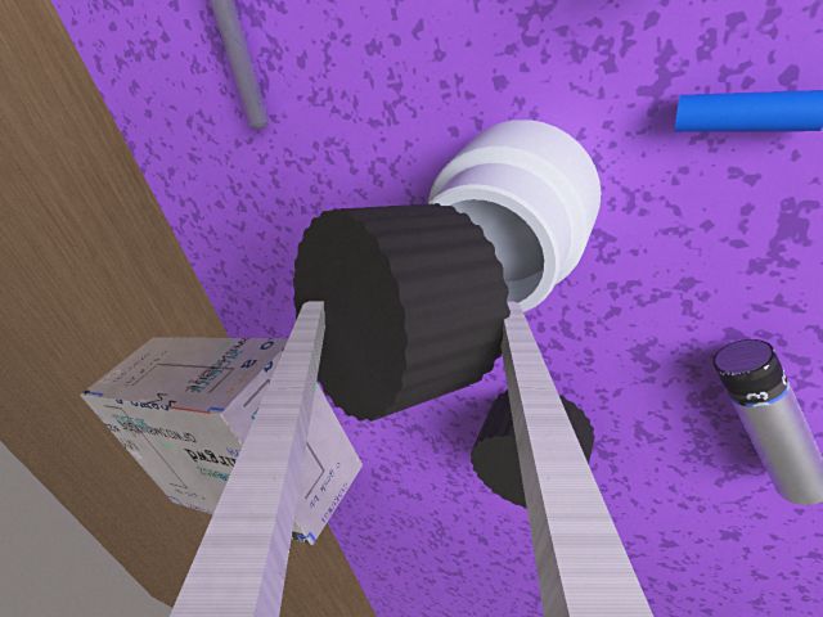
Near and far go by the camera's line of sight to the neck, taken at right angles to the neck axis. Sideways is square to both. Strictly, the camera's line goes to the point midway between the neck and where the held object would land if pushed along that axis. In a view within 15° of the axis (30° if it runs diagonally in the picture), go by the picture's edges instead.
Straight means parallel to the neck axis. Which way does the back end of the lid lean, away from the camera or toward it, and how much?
Toward the camera, 3 degrees.

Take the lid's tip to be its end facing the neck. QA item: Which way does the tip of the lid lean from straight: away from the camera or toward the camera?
The tip leans 3° away from the camera.

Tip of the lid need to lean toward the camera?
Yes

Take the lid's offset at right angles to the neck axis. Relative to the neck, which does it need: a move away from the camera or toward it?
toward

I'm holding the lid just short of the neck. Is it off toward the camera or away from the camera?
It's off away from the camera.

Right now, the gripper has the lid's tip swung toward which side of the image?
Right

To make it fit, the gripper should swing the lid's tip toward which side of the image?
Left

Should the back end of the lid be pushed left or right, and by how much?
Right, 32°

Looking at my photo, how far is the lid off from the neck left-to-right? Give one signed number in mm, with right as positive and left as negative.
-3.8 mm
